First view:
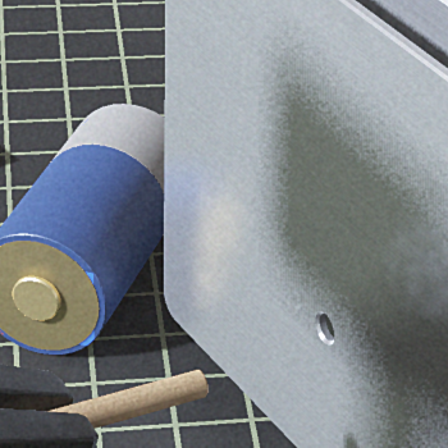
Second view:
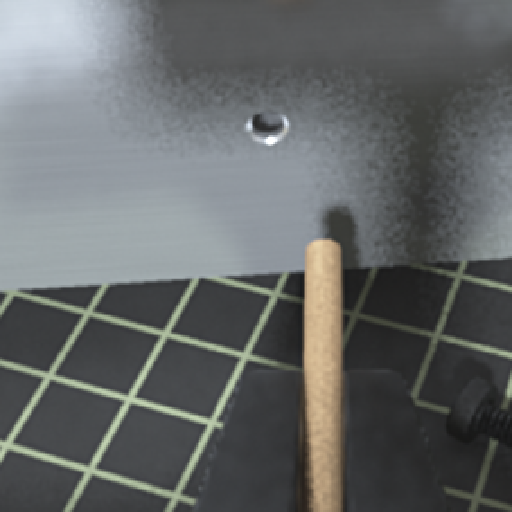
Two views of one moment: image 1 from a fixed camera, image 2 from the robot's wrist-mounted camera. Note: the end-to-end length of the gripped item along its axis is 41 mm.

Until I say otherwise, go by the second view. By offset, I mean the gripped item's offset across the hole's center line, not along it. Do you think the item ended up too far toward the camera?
Yes

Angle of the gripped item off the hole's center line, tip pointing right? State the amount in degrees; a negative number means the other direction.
5

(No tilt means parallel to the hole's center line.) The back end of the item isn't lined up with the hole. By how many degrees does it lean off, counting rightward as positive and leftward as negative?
-5°
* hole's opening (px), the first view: (324, 328)
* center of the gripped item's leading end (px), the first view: (203, 383)
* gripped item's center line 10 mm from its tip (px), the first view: (141, 400)
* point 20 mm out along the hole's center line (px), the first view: (214, 366)
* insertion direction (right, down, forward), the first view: [0.82, -0.23, 0.52]
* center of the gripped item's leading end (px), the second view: (323, 249)
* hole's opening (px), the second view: (267, 127)
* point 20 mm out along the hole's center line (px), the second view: (276, 236)
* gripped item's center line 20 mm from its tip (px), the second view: (323, 384)
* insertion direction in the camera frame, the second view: [-0.09, -0.78, 0.62]
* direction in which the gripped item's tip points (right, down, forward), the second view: [0.00, -0.78, 0.63]
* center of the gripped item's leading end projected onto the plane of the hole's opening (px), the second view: (307, 111)
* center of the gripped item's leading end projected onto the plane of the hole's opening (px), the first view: (343, 333)

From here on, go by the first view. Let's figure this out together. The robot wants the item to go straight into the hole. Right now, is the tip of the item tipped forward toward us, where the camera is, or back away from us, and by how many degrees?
Forward toward us, 4 degrees.
